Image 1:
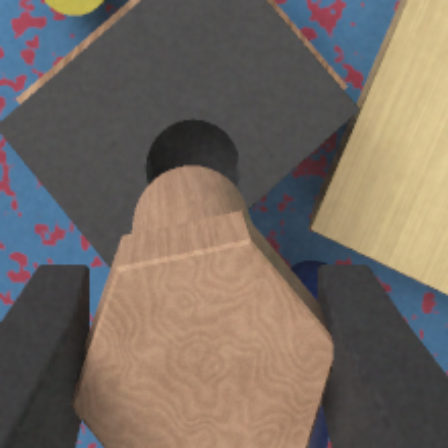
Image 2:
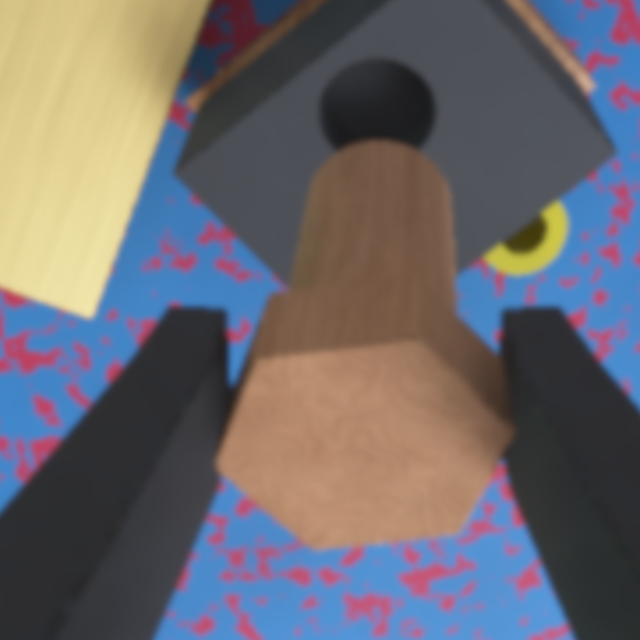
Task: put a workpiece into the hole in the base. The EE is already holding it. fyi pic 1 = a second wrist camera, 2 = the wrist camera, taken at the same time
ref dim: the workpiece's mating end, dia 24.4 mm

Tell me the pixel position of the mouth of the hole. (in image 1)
(193, 168)

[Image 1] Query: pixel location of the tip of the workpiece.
(190, 223)

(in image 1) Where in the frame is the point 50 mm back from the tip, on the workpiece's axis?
(200, 316)

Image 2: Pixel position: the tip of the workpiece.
(379, 200)

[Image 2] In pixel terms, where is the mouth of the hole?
(377, 113)

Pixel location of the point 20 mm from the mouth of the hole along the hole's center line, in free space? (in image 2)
(378, 150)

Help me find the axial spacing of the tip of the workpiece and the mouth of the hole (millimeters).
45.0 mm

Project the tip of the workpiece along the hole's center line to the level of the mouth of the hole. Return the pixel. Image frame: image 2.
(377, 108)

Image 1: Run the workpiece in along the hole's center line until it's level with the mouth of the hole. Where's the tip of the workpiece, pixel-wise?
(193, 172)

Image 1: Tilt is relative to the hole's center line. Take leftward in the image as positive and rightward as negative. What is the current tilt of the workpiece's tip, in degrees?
2°

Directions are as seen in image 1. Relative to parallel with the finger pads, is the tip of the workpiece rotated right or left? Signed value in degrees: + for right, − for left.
-2

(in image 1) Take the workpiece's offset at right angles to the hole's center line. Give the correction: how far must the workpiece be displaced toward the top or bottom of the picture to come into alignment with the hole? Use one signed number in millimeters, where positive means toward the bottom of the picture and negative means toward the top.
-1.1 mm
